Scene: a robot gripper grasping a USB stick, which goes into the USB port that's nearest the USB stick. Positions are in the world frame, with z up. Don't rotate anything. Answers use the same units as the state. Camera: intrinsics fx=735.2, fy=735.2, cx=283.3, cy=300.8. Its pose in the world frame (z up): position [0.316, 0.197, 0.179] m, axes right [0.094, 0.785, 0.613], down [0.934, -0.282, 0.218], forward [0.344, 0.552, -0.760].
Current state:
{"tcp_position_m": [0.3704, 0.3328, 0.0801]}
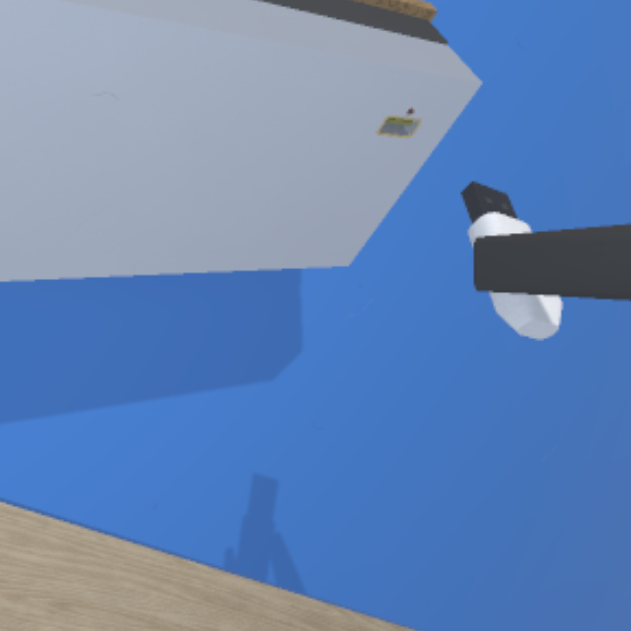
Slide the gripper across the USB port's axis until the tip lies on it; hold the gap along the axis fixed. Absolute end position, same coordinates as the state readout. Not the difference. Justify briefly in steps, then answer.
Now at [0.3704, 0.3328, 0.0801]
Move by [0.0045, -0.0024, -0.0037]
x: 0.3704 + 0.0045 = 0.3749
y: 0.3328 - 0.0024 = 0.3304
z: 0.0801 - 0.0037 = 0.0764
Answer: [0.3749, 0.3304, 0.0764]

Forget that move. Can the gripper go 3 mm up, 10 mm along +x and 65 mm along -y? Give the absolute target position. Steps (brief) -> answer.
Now at [0.3704, 0.3328, 0.0801]
Move by [0.0100, -0.0650, 0.0030]
x: 0.3704 + 0.0100 = 0.3804
y: 0.3328 - 0.0650 = 0.2678
z: 0.0801 + 0.0030 = 0.0831
Answer: [0.3804, 0.2678, 0.0831]
